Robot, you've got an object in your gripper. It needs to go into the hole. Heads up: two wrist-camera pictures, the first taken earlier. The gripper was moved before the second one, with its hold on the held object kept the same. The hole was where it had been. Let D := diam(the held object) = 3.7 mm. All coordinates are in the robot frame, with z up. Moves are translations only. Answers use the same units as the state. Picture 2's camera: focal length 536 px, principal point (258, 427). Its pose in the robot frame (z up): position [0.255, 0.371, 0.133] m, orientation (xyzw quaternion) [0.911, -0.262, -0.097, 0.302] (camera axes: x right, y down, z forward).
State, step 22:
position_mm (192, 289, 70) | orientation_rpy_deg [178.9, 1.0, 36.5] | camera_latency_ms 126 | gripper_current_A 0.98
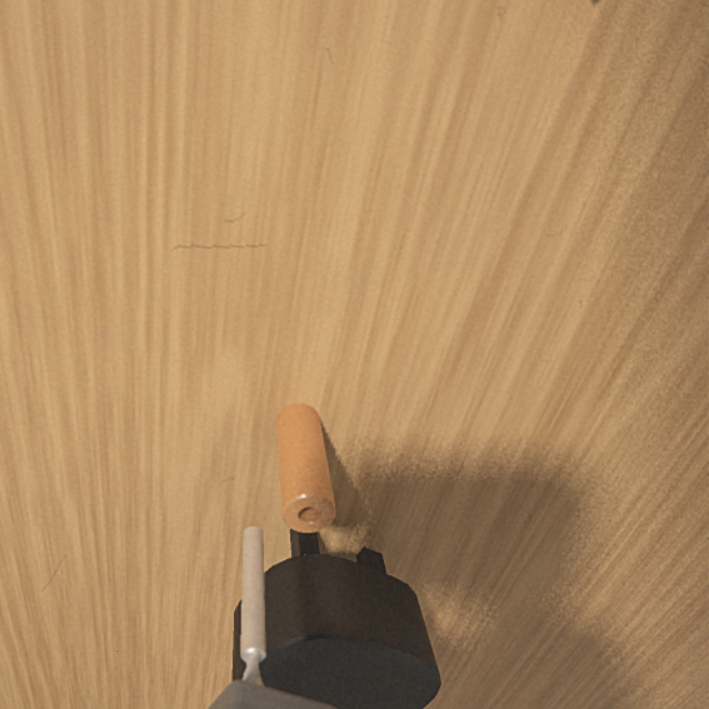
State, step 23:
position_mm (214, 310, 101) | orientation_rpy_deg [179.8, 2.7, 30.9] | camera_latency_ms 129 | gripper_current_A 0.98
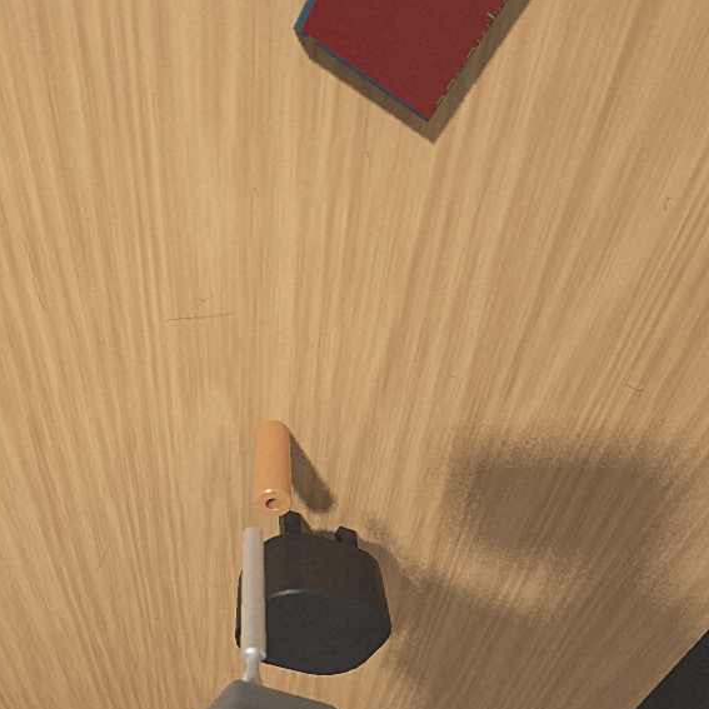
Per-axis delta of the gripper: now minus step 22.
(22, 21, 31)

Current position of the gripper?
(214, 310, 101)

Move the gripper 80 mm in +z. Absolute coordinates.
(214, 310, 181)
